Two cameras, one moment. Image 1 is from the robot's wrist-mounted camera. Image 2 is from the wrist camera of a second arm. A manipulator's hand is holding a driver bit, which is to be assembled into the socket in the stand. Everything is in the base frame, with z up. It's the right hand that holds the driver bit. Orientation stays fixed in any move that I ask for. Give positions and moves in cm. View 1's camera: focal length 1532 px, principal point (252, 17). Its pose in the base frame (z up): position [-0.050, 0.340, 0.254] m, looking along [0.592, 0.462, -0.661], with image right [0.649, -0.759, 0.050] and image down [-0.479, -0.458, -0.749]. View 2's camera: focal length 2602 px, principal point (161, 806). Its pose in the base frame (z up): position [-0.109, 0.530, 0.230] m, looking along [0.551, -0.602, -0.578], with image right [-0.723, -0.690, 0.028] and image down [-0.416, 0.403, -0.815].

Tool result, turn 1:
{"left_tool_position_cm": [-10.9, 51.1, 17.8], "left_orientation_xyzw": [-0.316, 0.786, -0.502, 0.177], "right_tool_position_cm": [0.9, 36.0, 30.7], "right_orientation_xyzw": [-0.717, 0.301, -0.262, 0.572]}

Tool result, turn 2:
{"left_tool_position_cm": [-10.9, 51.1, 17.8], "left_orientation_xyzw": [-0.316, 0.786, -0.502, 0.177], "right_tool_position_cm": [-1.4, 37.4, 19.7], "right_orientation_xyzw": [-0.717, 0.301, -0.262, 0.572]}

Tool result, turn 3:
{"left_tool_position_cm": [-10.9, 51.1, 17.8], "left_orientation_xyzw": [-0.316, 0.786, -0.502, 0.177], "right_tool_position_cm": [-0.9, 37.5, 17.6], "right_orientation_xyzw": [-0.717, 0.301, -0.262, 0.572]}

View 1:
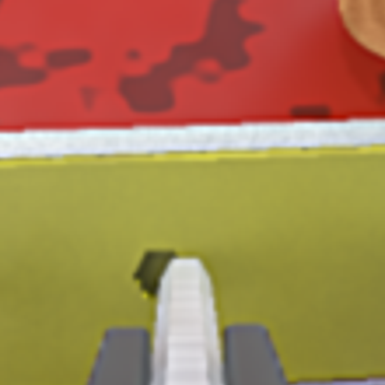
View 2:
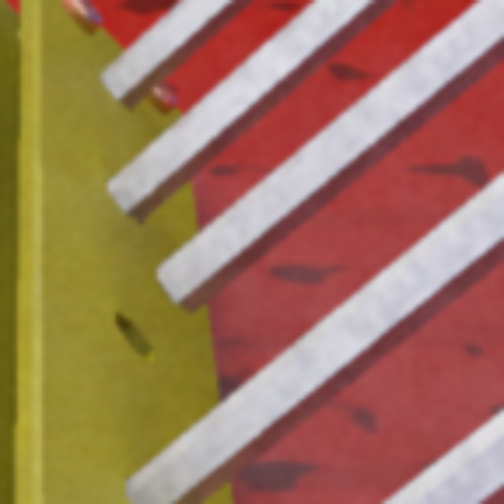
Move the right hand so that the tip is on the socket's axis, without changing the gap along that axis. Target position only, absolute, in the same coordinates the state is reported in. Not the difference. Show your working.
Now at [-0.9, 37.5, 17.6]
Move by [-0.1, 0.1, 0.0]
x: -0.9 - 0.1 = -1.0
y: 37.5 + 0.1 = 37.6
z: 17.6 + 0.0 = 17.6
Final answer: [-1.0, 37.6, 17.6]
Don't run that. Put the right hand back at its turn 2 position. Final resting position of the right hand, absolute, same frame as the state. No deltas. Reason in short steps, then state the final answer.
Now at [-0.9, 37.5, 17.6]
Move by [-0.5, -0.1, 2.1]
x: -0.9 - 0.5 = -1.4
y: 37.5 - 0.1 = 37.4
z: 17.6 + 2.1 = 19.7
Final answer: [-1.4, 37.4, 19.7]
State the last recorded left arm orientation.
[-0.316, 0.786, -0.502, 0.177]
